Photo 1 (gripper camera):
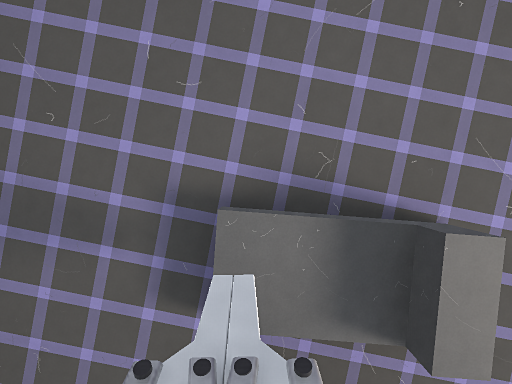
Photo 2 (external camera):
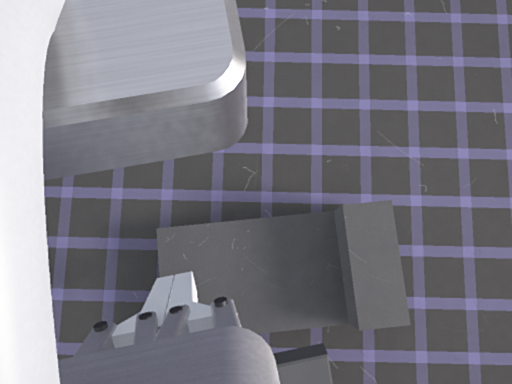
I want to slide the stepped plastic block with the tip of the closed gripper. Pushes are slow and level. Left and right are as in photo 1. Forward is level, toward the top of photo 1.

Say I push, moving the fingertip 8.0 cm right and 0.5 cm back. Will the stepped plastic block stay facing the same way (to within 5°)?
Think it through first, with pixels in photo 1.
The push goes from (234, 286) to (449, 300).
In photo 1, it goes mostly right.
The center of mass is at (354, 278). Projected to the push's height, it's at (369, 294).
The push's line passes through the center of mass.
Pushing right, through the center of mass, slides it with almost no turn.
Answer: Yes.

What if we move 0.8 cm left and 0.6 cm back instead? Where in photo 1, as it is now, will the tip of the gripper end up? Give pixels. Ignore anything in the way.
(212, 302)

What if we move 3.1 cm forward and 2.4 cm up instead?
(227, 210)

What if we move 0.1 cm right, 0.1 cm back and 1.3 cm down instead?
(238, 277)

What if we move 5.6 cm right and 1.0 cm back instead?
(383, 312)
